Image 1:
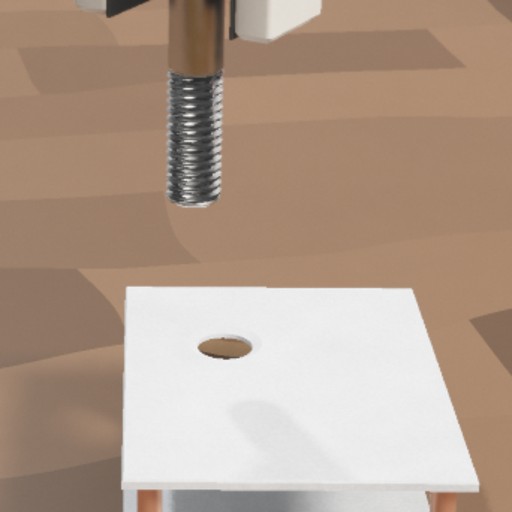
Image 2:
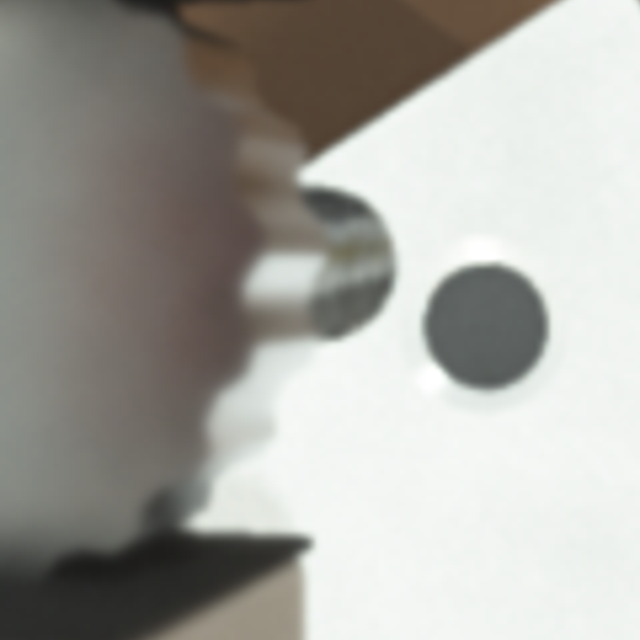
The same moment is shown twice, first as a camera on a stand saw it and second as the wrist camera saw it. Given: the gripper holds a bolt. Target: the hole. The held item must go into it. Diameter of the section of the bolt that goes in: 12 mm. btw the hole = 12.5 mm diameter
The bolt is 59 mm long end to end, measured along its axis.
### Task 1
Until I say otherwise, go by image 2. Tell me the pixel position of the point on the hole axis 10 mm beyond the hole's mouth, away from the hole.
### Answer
(462, 330)
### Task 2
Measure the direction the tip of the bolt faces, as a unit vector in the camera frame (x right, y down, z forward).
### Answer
[0.33, 0.00, 0.95]
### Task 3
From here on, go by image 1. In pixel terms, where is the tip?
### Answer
(193, 197)
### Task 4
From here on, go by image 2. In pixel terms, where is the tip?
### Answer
(325, 265)
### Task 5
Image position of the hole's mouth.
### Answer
(483, 326)
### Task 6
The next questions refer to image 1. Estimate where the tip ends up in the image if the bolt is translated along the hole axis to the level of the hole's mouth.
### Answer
(190, 345)
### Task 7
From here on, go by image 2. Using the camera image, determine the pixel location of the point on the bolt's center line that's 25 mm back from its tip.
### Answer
(214, 264)
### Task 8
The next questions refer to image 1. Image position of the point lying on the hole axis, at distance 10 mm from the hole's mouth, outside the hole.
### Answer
(226, 301)
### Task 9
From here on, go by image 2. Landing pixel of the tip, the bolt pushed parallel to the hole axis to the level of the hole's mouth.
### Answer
(427, 265)
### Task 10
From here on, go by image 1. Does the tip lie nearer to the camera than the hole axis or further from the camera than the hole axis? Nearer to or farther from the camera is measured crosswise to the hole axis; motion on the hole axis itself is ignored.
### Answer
Nearer
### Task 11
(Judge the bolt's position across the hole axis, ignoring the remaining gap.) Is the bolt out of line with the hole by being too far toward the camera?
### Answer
Yes
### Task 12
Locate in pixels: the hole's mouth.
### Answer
(224, 342)
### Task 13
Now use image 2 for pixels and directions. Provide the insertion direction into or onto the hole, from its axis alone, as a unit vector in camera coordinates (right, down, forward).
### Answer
[0.33, 0.00, 0.95]
